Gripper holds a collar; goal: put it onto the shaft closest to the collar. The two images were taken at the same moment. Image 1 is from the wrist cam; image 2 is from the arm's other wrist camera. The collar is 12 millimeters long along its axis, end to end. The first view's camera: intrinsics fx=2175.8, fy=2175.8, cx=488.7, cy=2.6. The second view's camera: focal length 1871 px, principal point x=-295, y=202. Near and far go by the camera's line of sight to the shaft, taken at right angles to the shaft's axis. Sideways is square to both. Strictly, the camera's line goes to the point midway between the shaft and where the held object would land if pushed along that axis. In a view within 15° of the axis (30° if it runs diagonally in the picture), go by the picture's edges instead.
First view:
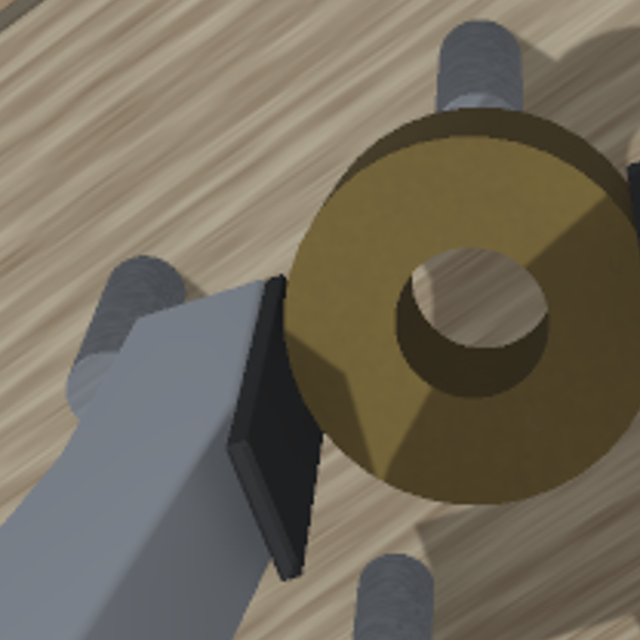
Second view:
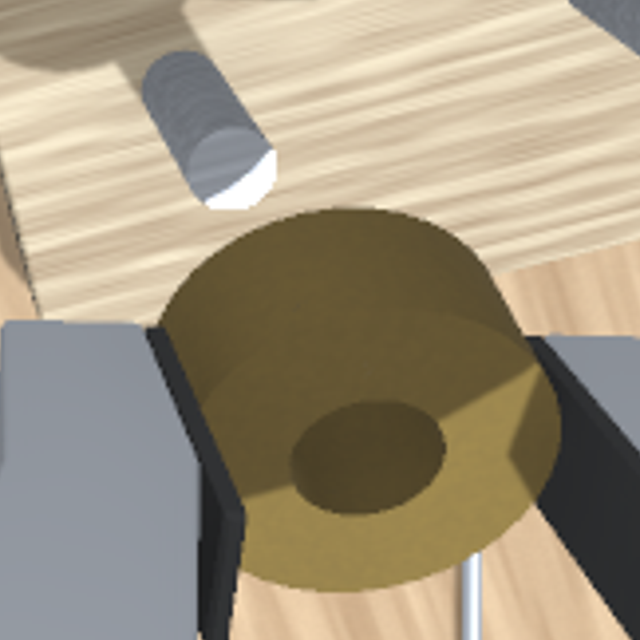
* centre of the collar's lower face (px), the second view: x=322, y=348
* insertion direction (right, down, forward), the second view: [0.03, -0.39, 0.92]
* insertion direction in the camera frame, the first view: [0.00, -0.29, 0.96]

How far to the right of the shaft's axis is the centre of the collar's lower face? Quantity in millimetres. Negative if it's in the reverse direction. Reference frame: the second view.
-1.1

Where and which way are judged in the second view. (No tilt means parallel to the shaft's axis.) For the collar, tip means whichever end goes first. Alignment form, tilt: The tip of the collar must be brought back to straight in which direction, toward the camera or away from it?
The tip must be brought back 8.7° away from the camera.
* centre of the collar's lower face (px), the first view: x=483, y=278
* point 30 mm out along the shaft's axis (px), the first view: x=477, y=283
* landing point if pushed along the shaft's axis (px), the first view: x=484, y=124
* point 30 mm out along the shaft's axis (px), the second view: x=328, y=326
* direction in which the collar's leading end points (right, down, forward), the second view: [0.03, -0.55, 0.83]
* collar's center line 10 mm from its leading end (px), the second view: x=359, y=440
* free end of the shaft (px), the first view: x=479, y=136
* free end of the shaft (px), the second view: x=231, y=169
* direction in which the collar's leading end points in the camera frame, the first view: [0.06, -0.12, 0.99]
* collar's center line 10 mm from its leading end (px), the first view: x=473, y=315
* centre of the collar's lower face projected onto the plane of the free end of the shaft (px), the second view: x=221, y=178

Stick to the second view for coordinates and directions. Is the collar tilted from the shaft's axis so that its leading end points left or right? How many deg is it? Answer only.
right, 5.9°

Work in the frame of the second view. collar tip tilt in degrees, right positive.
5.9

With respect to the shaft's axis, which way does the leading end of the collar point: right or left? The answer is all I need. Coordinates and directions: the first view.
right

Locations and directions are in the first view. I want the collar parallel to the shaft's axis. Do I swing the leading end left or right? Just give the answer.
left
